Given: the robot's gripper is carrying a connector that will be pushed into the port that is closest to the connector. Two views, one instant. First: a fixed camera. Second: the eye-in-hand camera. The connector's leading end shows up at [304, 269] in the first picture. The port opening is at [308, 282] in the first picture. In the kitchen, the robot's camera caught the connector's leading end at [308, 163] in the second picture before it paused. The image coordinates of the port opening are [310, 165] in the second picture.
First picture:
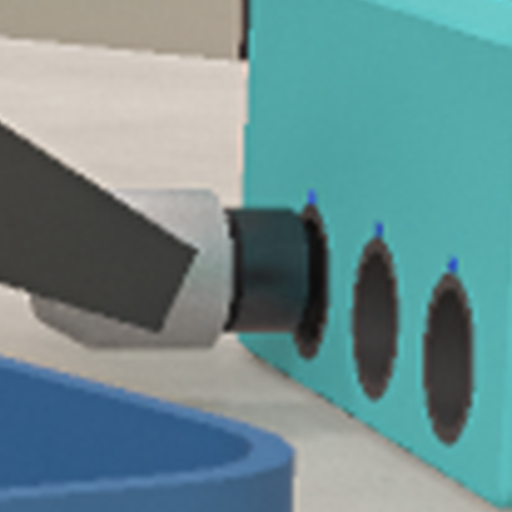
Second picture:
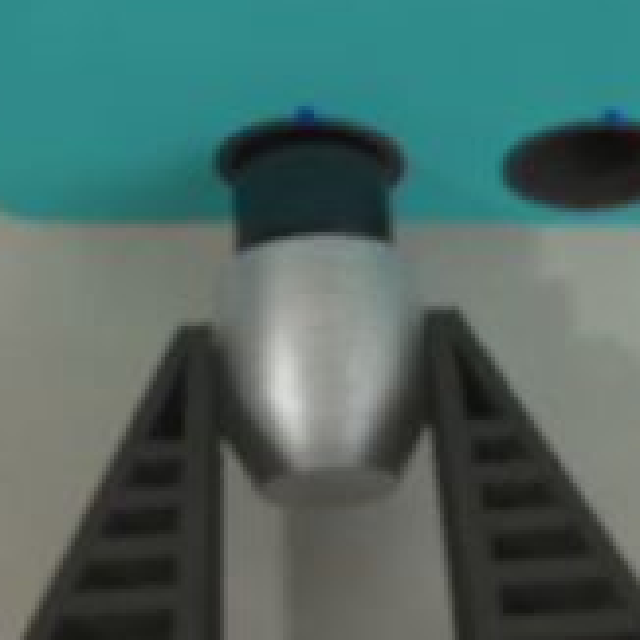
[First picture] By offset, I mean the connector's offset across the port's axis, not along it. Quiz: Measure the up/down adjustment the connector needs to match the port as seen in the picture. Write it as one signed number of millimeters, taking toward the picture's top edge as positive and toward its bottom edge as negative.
-1.6 mm
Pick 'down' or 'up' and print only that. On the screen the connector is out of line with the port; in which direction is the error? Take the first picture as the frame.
up
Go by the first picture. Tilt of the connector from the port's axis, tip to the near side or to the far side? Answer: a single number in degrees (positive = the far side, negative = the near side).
4
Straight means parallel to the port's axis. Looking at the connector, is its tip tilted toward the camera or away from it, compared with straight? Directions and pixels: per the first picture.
away
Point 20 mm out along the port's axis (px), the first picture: [162, 280]
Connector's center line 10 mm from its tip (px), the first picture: [233, 269]
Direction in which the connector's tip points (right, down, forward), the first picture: [0.94, 0.01, 0.35]
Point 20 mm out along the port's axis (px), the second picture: [306, 335]
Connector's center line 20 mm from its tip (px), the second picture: [319, 334]
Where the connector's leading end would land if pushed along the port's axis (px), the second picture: [309, 158]
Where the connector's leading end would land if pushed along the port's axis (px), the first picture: [309, 269]
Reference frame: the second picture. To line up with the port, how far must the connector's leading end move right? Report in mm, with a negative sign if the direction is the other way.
0.2
